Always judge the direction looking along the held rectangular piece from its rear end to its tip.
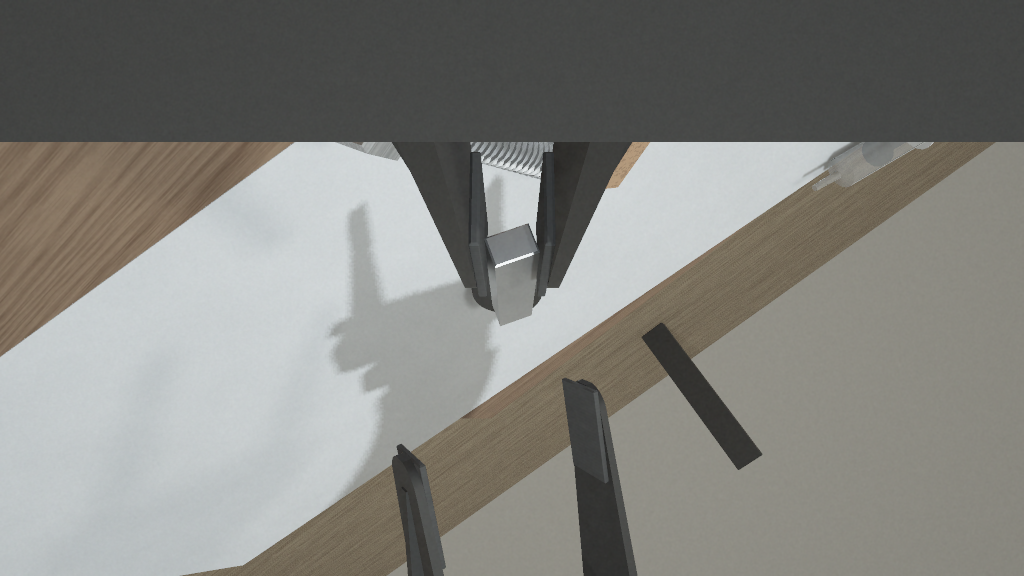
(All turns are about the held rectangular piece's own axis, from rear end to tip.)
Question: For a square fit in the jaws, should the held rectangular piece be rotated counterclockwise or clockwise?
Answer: clockwise
